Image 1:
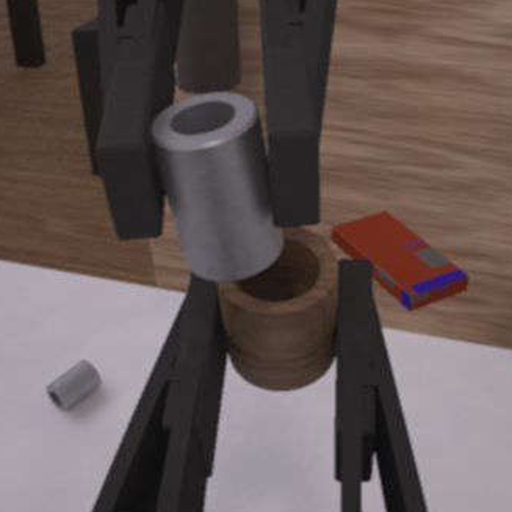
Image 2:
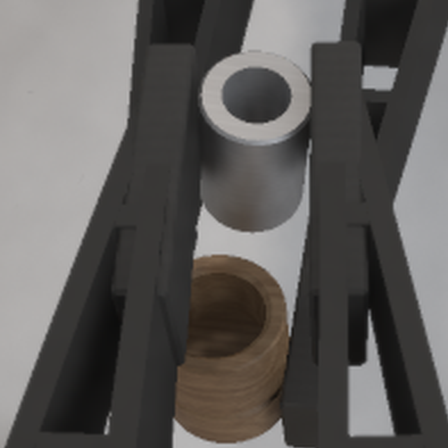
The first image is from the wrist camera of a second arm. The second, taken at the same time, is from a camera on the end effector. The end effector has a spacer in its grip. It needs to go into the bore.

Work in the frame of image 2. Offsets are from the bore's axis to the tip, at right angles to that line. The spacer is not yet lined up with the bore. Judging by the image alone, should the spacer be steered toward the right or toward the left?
Toward the left

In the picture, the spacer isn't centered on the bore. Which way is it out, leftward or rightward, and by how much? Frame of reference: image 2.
Rightward, 7.5 mm

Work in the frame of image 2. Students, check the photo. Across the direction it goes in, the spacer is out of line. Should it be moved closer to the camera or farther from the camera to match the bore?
Closer

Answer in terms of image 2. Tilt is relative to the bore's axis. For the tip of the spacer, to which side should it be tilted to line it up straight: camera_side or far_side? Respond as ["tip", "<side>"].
["tip", "camera_side"]

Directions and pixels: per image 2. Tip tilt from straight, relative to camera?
8° away from the camera.

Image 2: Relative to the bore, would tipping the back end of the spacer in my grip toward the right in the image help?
No
